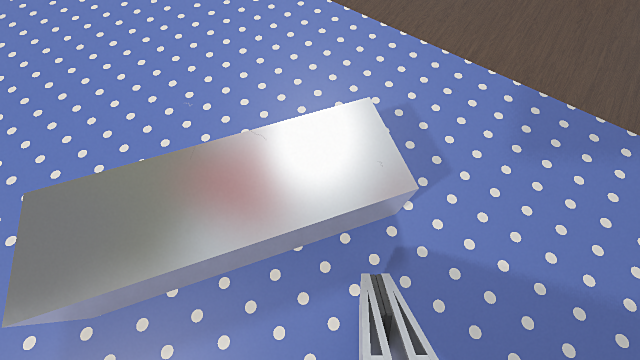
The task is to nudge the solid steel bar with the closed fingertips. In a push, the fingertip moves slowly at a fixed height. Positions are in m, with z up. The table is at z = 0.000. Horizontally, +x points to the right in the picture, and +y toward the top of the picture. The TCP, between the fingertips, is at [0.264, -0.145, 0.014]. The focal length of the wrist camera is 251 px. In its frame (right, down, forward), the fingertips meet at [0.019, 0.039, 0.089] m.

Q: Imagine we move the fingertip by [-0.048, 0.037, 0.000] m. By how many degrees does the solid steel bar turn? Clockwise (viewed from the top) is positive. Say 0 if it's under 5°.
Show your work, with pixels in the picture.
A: The push goes from [373, 290] to [250, 194].
In the picture, it goes mostly left.
The center of mass is at [234, 204].
The push's line passes above the center of mass.
Pushing left, above the center of mass, turns it counterclockwise.
Answer: -16

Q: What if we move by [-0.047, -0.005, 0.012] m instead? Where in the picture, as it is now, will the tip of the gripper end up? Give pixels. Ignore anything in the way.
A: [227, 307]
